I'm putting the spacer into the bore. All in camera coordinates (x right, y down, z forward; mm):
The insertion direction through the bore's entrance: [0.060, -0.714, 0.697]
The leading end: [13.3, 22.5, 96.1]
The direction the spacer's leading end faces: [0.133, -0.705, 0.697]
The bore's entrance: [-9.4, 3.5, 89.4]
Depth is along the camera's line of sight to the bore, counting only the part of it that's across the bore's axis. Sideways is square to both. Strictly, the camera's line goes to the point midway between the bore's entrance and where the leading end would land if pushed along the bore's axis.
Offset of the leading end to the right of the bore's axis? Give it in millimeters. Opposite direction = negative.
+23
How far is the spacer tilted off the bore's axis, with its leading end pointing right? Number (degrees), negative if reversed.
+4
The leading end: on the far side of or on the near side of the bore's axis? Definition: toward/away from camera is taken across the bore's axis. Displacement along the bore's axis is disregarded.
Far side
